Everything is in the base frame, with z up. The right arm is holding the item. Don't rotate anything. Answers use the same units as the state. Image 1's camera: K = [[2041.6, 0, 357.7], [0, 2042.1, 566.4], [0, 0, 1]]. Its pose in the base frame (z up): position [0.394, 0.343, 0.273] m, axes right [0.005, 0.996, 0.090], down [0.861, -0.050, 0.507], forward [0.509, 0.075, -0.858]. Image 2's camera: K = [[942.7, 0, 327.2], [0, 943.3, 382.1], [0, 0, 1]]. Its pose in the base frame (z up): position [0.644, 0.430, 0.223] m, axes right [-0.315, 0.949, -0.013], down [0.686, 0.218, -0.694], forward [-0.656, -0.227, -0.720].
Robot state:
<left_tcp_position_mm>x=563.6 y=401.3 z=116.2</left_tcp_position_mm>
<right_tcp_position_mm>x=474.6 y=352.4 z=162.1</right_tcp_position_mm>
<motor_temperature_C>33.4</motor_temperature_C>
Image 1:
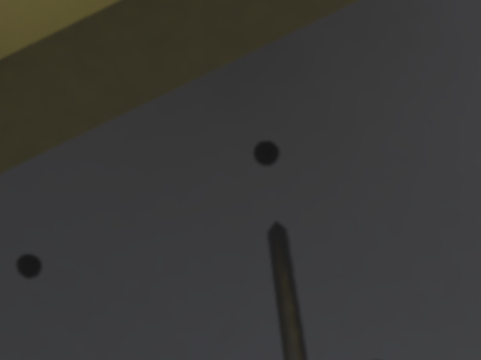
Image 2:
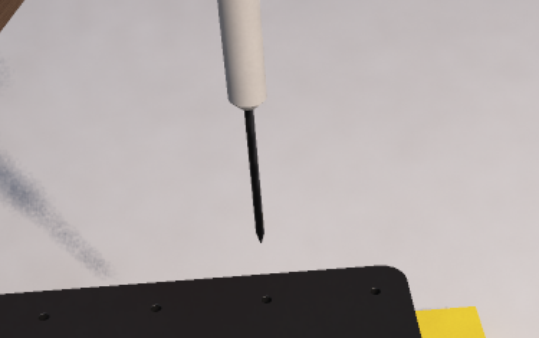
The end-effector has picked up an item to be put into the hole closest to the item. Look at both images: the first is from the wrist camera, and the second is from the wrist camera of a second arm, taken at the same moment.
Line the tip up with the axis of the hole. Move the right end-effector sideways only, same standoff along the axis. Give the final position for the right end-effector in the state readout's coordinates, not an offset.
x=474.0 y=352.4 z=162.1
